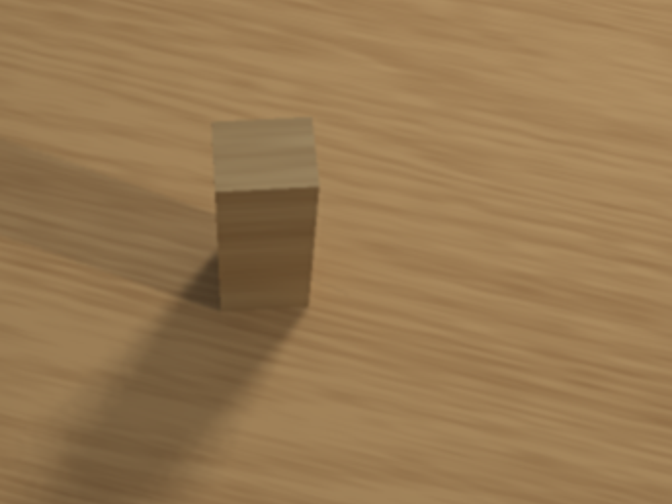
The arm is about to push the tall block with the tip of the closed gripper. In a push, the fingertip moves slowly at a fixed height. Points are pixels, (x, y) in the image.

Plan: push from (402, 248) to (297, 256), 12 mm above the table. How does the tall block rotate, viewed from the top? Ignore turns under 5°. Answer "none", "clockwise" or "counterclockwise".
none
